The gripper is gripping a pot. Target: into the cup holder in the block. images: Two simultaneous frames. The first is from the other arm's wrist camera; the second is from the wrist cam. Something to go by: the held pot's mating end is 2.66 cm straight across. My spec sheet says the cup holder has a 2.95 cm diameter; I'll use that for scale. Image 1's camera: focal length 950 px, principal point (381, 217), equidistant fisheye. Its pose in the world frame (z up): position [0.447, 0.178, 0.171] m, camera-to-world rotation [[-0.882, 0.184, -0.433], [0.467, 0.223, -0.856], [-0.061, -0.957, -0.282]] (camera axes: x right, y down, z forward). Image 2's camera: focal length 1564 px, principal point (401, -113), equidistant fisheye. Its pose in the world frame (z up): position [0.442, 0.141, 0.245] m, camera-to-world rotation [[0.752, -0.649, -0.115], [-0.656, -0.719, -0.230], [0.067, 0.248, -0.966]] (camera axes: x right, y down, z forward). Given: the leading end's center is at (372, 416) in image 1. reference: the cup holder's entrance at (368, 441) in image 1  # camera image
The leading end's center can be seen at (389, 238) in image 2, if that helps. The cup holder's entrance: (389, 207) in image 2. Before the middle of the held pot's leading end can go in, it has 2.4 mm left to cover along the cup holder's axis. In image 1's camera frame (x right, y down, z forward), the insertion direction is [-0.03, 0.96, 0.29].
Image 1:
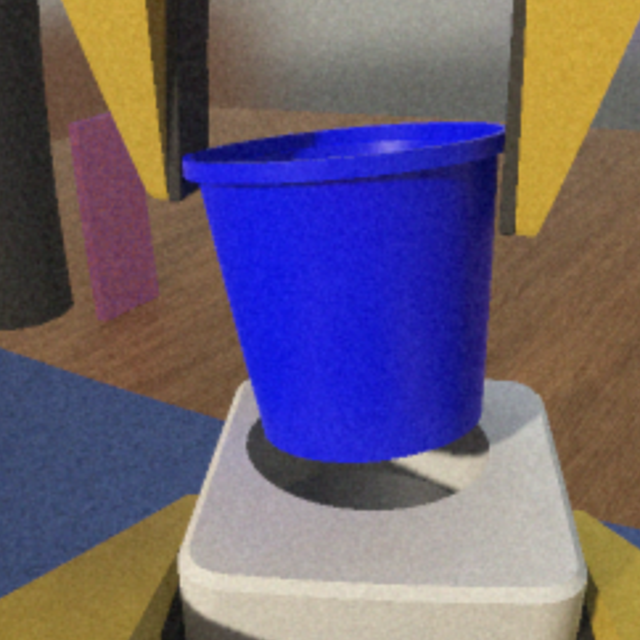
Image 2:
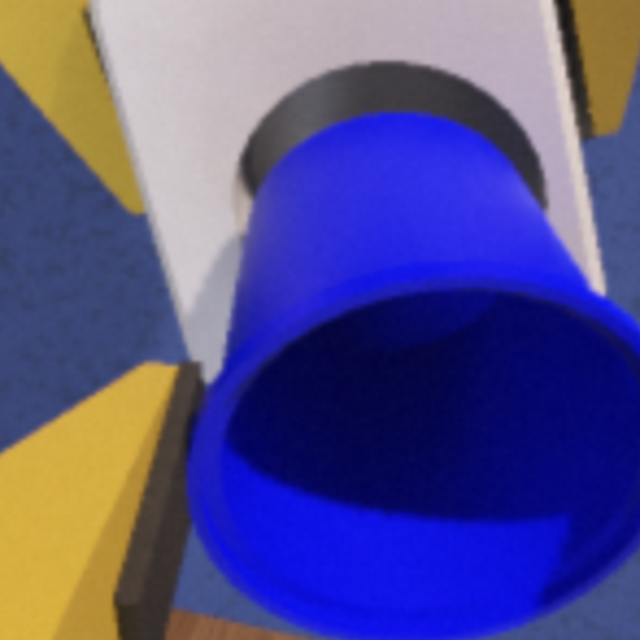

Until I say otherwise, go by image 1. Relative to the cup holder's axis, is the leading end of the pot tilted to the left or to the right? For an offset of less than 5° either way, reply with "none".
Right
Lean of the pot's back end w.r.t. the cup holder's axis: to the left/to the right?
Left
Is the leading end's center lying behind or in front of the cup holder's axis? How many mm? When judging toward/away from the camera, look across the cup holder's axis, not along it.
2 mm behind
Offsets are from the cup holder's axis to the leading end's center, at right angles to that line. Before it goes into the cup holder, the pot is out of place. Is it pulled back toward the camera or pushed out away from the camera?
Pushed out
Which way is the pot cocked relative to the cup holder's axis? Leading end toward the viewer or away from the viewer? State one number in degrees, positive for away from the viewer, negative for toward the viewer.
-7
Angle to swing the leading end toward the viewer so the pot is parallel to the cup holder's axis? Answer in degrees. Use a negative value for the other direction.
-7
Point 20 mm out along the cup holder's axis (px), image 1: (373, 288)
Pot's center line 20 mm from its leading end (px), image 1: (357, 257)
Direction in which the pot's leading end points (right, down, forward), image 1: [0.09, 0.98, 0.17]
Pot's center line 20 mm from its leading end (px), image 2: (416, 370)
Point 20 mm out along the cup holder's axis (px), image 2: (381, 315)
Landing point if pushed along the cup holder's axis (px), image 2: (389, 226)
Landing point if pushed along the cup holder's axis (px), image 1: (372, 433)
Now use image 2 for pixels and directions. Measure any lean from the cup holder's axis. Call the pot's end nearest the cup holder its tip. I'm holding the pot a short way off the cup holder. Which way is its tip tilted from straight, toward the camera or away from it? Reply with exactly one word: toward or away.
toward
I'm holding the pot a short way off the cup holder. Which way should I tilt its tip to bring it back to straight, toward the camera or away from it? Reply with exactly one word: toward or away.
away
